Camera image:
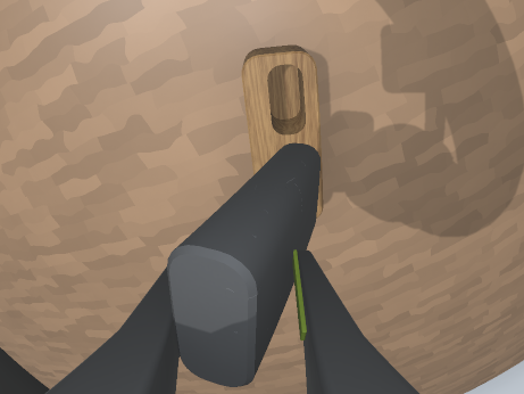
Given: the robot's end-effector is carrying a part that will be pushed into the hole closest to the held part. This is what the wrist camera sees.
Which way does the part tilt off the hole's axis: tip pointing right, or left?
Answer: Right
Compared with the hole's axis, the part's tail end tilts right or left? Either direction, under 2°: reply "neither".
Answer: Left
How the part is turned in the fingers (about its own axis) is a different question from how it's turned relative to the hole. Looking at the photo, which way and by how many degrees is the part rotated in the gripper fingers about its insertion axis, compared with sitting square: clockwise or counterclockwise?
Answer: clockwise, 2°
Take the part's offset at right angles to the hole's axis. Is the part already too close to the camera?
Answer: No
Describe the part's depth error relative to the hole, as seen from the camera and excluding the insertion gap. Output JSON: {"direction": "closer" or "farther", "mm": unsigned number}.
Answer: {"direction": "farther", "mm": 17.9}
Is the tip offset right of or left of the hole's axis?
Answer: Left
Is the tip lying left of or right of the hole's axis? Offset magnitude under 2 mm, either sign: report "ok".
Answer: Left
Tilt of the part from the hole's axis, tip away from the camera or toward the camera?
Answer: Away
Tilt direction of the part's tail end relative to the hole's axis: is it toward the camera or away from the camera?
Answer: Toward
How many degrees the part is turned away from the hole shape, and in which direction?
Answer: 6° clockwise
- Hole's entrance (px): (287, 100)
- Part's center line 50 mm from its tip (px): (262, 249)
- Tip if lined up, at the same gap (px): (301, 149)
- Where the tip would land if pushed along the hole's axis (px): (285, 130)
